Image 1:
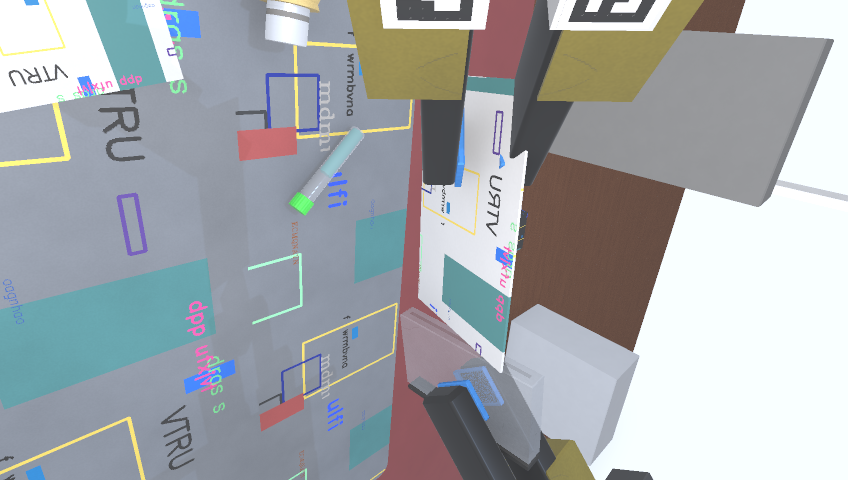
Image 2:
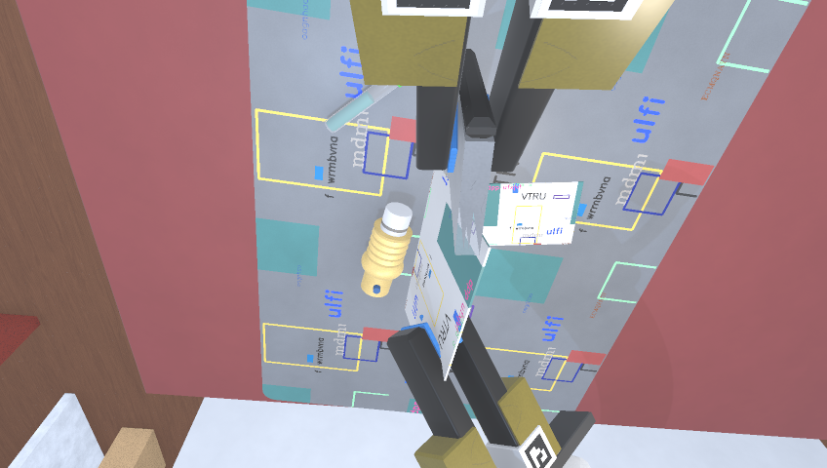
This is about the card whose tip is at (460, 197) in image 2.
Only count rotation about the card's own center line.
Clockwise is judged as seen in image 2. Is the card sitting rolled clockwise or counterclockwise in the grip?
Clockwise
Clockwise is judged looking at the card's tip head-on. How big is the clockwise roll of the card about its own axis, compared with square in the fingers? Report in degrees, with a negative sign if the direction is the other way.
30
